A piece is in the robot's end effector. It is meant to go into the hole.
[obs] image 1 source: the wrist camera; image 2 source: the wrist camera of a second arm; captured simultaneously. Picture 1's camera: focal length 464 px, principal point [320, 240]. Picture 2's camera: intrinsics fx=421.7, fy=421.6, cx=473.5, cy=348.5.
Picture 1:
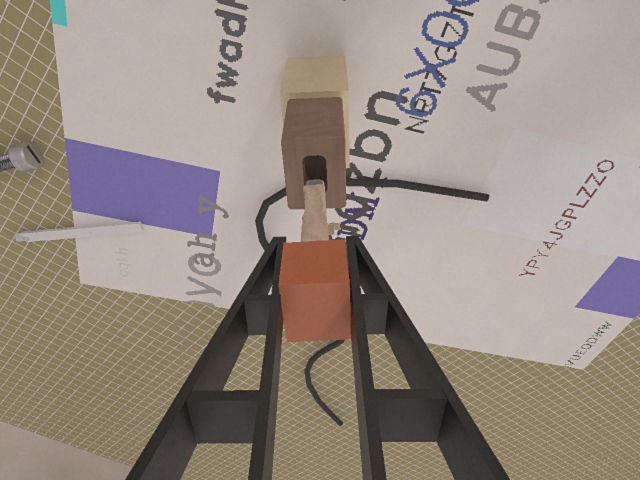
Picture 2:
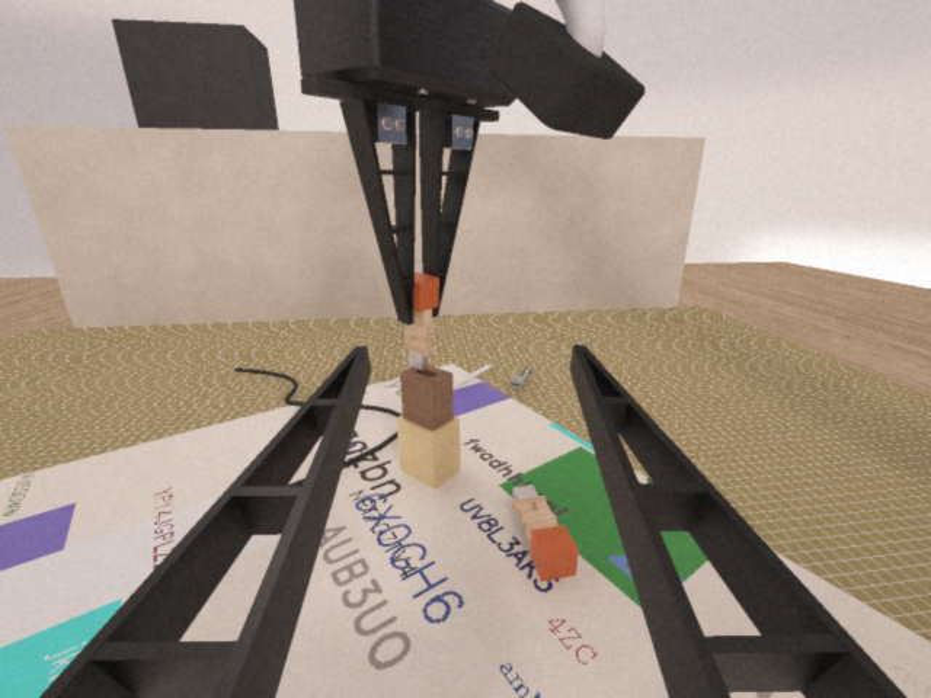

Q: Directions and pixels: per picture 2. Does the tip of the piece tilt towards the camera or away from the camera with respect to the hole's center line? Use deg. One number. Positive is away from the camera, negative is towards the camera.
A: 4
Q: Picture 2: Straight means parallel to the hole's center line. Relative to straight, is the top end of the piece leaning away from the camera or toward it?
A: It leans 4 degrees toward the camera.
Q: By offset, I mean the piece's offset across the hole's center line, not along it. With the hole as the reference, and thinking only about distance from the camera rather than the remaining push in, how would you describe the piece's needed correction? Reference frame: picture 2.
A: Closer to the camera
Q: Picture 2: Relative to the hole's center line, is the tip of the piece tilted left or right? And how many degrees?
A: Left, 2°
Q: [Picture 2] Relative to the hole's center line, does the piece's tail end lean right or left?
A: Right
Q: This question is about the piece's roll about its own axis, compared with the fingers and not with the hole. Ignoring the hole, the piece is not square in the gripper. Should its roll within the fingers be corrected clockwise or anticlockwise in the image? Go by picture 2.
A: Clockwise
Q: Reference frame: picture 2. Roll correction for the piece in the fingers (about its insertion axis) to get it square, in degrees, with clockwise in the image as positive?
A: 4°
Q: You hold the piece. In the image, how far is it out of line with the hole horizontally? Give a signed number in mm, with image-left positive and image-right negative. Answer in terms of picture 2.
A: +4.9 mm
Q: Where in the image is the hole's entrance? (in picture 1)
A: [315, 175]
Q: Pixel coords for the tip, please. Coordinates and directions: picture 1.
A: [316, 196]
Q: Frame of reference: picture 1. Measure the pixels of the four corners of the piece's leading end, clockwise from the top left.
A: [305, 180], [323, 179], [325, 211], [308, 212]
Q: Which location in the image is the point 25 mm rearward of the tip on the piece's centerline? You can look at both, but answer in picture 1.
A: [316, 234]
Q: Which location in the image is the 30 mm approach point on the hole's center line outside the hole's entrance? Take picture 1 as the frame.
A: [313, 225]
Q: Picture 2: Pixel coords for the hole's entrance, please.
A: [426, 372]
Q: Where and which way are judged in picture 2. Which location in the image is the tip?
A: [418, 366]
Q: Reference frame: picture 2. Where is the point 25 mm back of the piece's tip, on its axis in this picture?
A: [418, 332]
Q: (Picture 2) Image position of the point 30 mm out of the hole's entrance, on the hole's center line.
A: [424, 329]
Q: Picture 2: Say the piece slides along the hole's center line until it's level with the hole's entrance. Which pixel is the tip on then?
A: [418, 370]
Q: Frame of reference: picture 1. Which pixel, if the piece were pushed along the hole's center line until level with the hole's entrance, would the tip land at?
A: [316, 192]
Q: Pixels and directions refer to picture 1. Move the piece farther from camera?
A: No
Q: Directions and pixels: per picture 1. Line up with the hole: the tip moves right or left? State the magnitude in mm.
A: Left, 0.6 mm
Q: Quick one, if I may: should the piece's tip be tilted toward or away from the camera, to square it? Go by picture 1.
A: Toward
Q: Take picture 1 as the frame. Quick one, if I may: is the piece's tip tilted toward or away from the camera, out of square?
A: Away
